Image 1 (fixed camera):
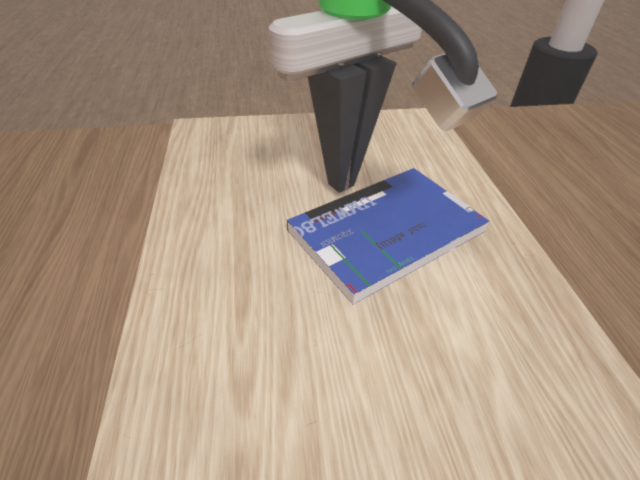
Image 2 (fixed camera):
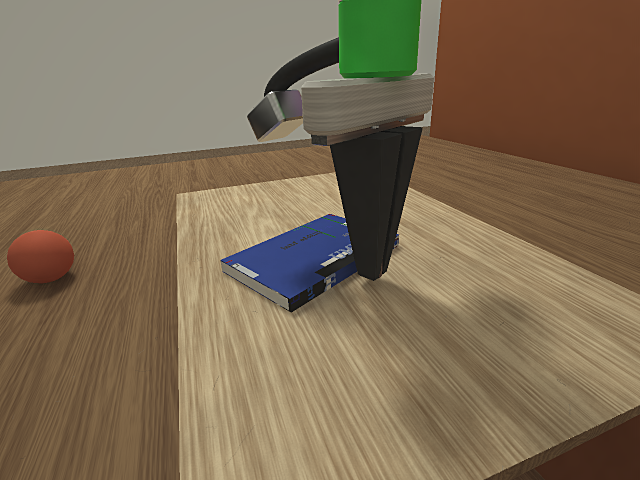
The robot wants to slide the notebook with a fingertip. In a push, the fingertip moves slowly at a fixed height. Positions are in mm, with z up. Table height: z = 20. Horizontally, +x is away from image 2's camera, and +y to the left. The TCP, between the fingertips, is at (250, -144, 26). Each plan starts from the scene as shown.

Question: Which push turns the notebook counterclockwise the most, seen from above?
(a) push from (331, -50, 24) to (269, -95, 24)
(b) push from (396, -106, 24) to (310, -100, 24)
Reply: (a)

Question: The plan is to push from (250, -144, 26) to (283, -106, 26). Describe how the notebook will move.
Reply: It slides along with almost no turn.

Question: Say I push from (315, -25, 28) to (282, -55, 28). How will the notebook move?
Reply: It slides, and turns counterclockwise by about 15° (seen from above).

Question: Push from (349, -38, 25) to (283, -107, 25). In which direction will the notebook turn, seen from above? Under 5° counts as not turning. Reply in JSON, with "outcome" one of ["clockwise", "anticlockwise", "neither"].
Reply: {"outcome": "neither"}

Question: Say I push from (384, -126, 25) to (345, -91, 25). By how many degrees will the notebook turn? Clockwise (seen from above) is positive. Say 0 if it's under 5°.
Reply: -14

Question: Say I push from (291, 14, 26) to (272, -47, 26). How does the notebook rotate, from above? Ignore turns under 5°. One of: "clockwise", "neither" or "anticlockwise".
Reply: anticlockwise

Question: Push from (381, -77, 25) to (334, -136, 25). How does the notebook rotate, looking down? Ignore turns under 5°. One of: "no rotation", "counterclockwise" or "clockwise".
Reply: clockwise

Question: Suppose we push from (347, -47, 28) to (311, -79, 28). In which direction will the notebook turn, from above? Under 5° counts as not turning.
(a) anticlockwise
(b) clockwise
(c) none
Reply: c

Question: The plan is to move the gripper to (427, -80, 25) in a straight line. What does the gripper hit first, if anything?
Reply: The notebook

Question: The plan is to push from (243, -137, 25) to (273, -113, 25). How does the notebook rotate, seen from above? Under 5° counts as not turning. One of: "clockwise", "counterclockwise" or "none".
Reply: none
